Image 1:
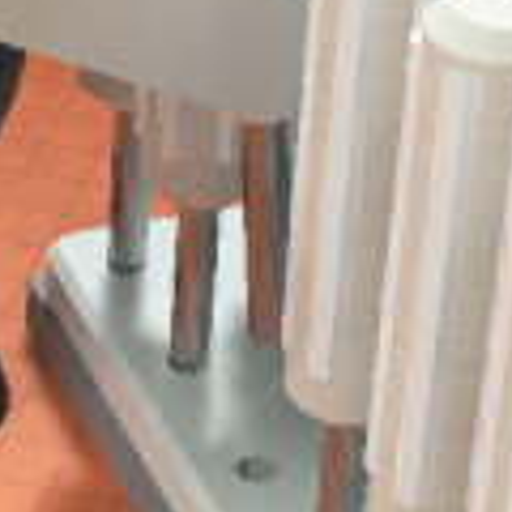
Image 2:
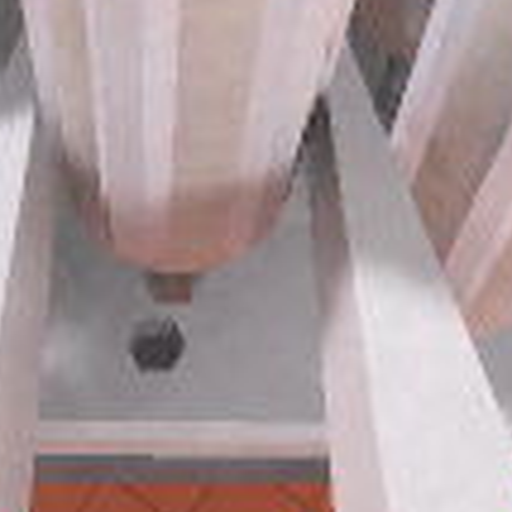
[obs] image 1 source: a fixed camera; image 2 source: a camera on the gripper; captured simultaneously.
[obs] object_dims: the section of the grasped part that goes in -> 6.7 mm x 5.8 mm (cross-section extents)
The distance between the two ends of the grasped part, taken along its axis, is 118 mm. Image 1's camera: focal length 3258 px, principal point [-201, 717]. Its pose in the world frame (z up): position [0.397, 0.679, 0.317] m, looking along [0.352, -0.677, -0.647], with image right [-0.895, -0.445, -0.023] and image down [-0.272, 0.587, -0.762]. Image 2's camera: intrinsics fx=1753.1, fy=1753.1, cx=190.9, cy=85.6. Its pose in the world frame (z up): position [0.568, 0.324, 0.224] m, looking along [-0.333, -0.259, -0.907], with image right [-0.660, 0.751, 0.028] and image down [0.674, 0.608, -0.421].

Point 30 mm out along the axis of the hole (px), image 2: [158, 262]
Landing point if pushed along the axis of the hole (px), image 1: [258, 475]
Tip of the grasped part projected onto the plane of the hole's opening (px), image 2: [168, 347]
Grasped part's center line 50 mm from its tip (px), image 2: [180, 138]

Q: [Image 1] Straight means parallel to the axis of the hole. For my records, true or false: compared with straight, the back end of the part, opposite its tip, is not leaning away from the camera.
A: True

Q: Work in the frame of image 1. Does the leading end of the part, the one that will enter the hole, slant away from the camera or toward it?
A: away

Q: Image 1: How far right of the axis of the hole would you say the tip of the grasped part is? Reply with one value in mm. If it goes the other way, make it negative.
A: 0
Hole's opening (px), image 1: [257, 469]

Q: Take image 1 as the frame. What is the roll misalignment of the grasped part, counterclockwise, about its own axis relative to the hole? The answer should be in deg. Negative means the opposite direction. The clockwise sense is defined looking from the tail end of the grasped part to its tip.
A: 0
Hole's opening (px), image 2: [156, 344]

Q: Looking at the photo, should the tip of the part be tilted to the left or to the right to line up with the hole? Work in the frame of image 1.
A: To the left.

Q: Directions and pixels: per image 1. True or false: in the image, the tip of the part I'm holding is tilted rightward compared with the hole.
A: True
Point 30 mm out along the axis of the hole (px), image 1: [271, 304]
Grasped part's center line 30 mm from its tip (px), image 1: [265, 163]
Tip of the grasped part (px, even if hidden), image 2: [172, 279]

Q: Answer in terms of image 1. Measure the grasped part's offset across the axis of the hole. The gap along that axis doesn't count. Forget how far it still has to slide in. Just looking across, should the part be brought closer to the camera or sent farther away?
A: farther away

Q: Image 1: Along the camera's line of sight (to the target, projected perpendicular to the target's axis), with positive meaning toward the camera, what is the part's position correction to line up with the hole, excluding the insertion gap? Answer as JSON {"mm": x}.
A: {"mm": -2}
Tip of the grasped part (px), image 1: [270, 336]
